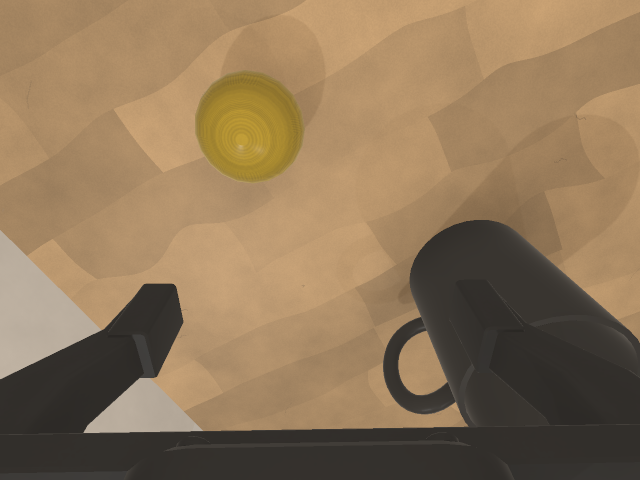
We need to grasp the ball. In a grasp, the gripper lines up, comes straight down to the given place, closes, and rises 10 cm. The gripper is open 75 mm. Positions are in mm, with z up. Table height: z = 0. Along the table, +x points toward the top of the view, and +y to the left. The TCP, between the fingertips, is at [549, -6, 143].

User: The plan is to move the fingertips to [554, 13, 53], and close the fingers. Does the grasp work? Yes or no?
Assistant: No

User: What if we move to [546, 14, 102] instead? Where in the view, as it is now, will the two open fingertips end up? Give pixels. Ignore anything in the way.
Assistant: [163, 245] and [361, 243]

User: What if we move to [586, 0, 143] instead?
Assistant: [131, 175] and [452, 172]

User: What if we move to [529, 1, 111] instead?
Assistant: [198, 295] and [397, 293]

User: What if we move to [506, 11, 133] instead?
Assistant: [164, 387] and [376, 384]

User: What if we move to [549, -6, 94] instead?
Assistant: [220, 229] and [410, 227]

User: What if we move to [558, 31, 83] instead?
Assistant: [133, 198] and [318, 196]

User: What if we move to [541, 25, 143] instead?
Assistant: [78, 327] and [342, 323]
